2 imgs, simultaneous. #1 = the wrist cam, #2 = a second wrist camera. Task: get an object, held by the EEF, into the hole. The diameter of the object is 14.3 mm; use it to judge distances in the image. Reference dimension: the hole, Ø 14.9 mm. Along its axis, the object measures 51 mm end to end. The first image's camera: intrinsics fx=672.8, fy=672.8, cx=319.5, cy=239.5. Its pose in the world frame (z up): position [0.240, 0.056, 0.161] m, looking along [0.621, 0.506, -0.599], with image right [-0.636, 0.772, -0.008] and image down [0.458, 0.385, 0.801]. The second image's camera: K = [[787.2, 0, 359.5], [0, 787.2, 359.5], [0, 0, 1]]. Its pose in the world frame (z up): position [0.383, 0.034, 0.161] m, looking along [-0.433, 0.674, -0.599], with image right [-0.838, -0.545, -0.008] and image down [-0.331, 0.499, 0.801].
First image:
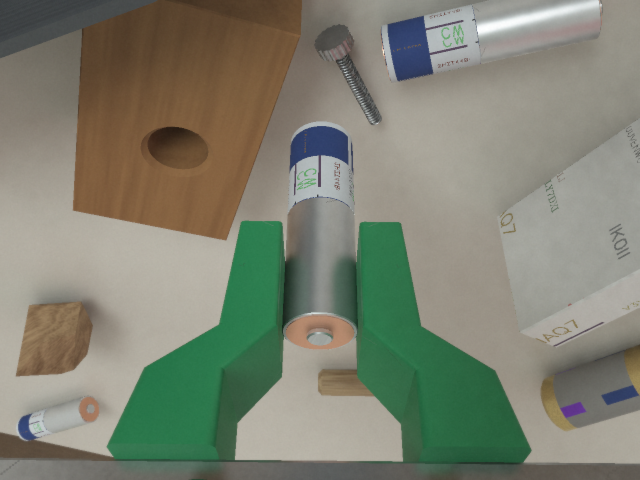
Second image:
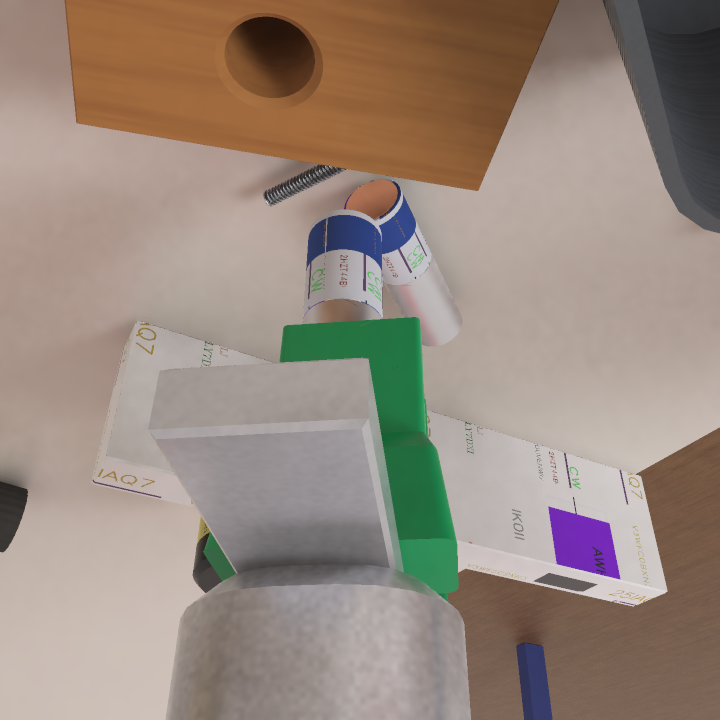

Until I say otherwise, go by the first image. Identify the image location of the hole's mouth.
[177, 152]

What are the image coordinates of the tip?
[321, 142]

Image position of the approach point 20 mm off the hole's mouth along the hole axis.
[165, 216]

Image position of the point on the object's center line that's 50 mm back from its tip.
[319, 333]

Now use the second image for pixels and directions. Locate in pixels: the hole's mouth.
[269, 64]

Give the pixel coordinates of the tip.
[345, 235]

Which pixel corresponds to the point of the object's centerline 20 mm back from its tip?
[343, 314]

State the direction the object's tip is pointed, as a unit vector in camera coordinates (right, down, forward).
[0.01, -0.80, 0.60]

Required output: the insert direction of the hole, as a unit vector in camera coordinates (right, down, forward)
[0.01, -0.80, 0.60]

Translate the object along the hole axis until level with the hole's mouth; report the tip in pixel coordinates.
[345, 219]

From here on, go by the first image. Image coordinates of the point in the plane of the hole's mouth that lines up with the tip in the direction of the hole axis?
[321, 129]

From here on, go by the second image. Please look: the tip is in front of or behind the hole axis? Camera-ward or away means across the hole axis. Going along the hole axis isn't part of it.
behind

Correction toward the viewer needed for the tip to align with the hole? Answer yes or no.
yes

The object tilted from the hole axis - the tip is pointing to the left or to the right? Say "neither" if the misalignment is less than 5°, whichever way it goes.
neither
